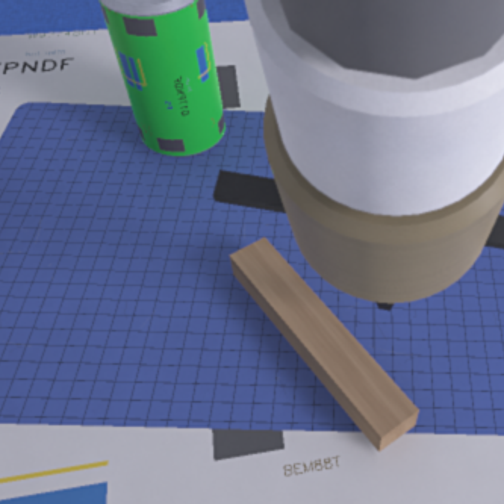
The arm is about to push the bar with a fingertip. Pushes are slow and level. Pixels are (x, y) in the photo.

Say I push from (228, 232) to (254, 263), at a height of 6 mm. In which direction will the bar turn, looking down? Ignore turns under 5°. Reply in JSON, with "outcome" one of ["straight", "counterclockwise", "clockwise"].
{"outcome": "straight"}
